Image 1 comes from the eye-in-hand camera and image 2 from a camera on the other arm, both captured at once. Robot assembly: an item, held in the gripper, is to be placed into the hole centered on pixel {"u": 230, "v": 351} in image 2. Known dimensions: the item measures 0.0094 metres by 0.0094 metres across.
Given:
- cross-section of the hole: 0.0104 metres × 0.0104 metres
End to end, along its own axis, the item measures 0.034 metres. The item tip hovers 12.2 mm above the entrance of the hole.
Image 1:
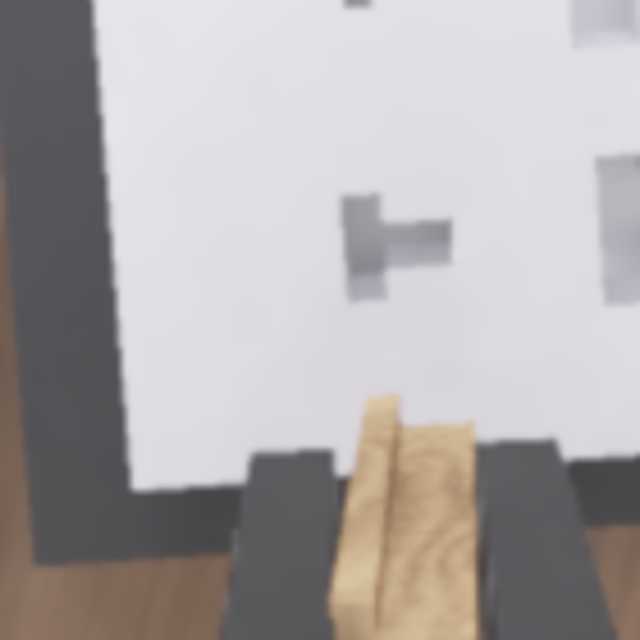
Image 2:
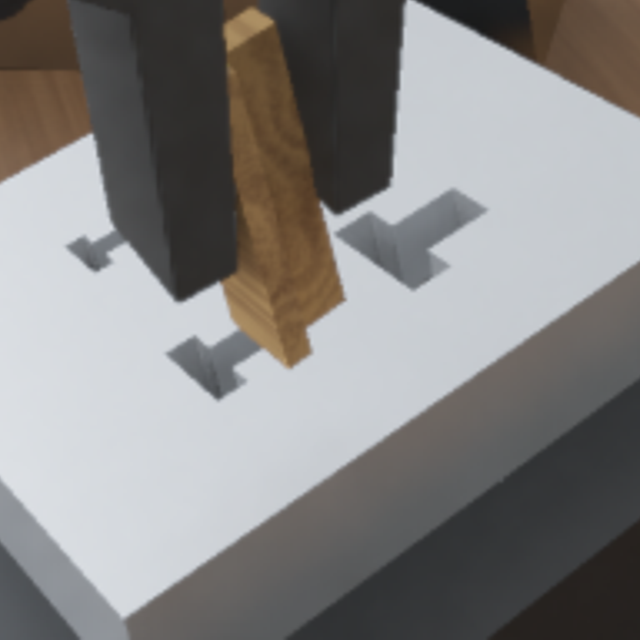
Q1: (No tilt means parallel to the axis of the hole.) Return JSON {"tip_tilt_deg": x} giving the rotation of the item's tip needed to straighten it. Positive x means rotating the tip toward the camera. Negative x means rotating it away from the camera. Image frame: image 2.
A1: {"tip_tilt_deg": 4.0}
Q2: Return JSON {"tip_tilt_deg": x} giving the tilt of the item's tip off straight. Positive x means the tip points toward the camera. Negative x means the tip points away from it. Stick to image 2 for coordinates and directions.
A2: {"tip_tilt_deg": -4.0}
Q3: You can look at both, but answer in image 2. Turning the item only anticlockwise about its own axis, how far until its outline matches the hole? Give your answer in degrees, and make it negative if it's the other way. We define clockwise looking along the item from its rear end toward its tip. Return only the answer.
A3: -0.8
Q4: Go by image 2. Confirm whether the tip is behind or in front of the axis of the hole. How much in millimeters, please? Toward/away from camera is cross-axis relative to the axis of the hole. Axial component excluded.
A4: in front, 12 mm
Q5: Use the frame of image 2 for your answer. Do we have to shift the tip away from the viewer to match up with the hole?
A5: yes
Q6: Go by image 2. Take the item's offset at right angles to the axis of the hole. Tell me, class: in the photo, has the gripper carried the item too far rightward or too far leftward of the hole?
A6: It has carried it too far rightward.
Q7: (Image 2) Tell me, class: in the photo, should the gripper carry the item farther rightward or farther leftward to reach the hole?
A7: It should carry it farther leftward.
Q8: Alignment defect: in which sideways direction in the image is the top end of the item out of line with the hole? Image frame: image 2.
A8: Left
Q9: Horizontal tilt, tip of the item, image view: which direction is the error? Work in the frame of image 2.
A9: Right
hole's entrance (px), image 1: [398, 245]
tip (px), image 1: [423, 443]
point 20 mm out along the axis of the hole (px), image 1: [399, 311]
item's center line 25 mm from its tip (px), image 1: [411, 596]
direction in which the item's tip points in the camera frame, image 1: [0.04, -0.11, 0.99]
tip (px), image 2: [298, 318]
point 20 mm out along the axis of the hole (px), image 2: [192, 198]
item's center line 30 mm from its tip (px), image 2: [230, 74]
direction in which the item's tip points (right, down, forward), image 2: [0.20, 0.85, 0.49]
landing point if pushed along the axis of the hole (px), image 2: [320, 413]
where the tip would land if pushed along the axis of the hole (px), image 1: [420, 393]
